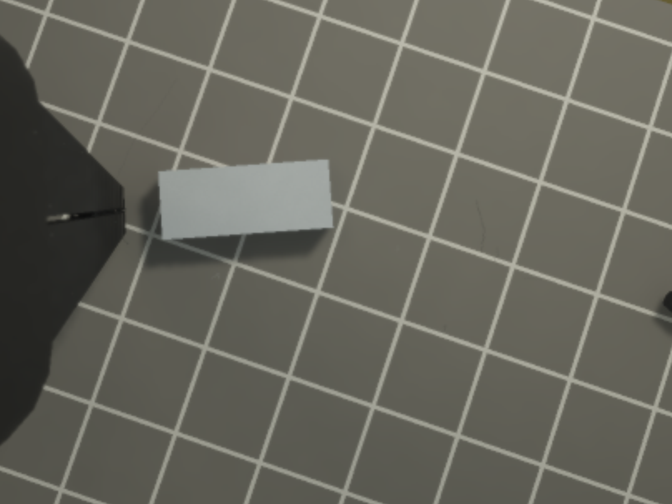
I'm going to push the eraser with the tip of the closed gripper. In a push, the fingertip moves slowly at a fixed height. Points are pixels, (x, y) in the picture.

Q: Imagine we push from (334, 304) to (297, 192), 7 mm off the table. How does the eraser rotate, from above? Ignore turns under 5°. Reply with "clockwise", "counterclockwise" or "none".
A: counterclockwise
